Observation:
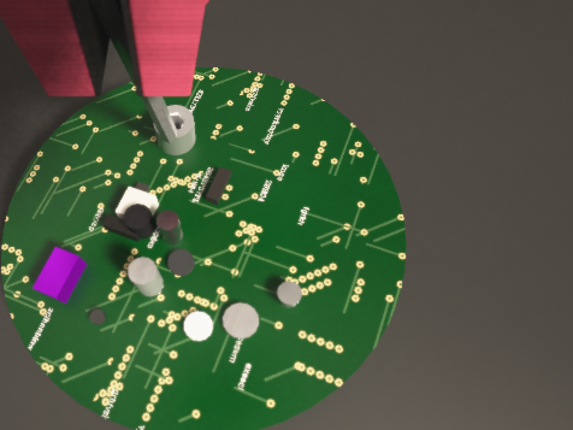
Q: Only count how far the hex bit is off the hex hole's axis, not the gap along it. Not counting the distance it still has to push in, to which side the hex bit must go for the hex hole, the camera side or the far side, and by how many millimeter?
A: To the far side, 4 mm.

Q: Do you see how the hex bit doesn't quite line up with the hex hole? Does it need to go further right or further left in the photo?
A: It needs to go further right.

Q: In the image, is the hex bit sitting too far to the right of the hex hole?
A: No

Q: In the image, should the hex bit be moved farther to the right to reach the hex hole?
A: Yes

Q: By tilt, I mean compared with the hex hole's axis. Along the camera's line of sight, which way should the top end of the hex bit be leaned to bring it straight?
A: Away from the camera

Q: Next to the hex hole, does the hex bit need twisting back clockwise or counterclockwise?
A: clockwise

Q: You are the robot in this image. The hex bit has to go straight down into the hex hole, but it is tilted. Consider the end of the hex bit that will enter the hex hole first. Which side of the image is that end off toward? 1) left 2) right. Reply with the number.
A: 2
